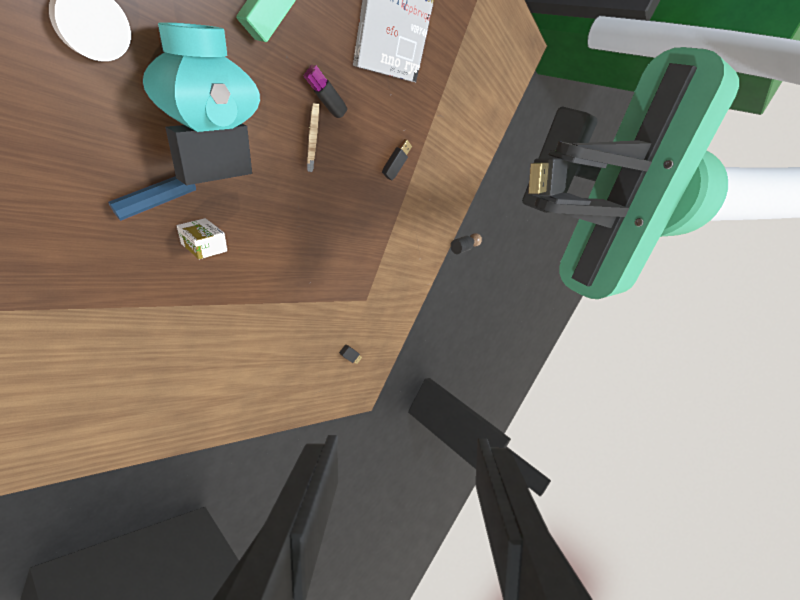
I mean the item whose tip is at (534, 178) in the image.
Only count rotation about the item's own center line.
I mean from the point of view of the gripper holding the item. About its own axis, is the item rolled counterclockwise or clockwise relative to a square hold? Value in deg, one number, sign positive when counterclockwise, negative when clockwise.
-17
